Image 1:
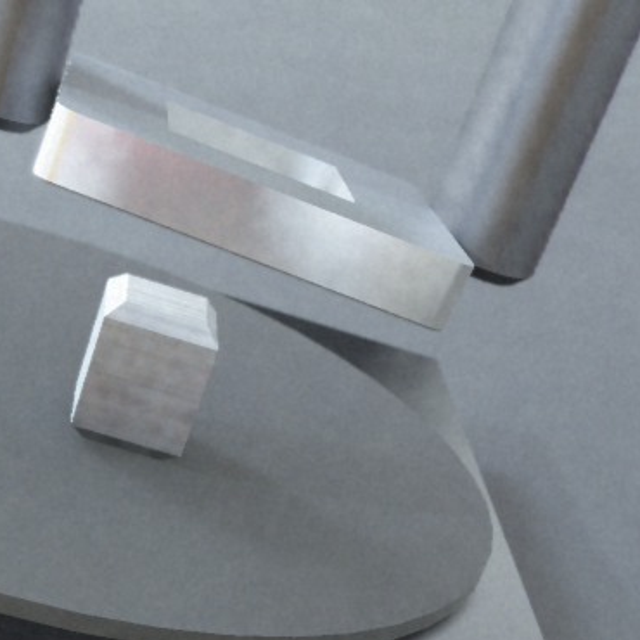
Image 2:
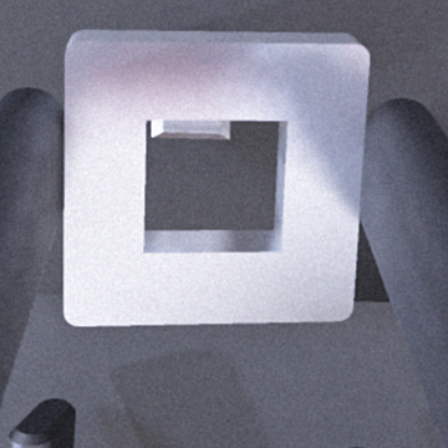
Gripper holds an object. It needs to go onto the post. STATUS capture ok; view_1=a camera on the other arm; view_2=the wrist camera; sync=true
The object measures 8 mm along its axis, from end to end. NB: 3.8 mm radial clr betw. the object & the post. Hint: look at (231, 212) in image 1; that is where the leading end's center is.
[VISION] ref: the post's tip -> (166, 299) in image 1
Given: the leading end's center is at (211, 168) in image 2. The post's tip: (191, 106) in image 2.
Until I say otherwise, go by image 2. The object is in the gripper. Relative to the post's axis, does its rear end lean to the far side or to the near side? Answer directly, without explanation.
Near side
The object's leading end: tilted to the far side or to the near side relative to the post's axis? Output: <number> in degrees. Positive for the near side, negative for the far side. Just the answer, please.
-3.6
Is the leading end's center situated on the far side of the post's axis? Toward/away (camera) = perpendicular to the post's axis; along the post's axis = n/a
Yes
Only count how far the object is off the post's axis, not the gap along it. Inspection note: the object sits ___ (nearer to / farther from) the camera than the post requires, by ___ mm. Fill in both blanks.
Farther from, 5.3 mm
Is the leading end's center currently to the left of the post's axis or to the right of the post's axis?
Right
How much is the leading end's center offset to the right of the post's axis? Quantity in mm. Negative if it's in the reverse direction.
3.4
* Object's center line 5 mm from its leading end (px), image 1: (248, 170)
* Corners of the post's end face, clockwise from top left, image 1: (128, 274), (206, 298), (207, 325), (125, 300)
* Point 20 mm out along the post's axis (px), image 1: (219, 140)
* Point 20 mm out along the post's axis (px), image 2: (190, 155)
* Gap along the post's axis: 13.8 mm
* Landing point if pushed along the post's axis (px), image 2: (210, 133)
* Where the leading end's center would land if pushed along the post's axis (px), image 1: (194, 321)
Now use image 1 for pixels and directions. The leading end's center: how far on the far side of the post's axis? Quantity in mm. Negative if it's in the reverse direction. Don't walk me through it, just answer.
-4.8
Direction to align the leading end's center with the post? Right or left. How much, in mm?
Left, 4.1 mm
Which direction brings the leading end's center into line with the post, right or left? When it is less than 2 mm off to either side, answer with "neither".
Left
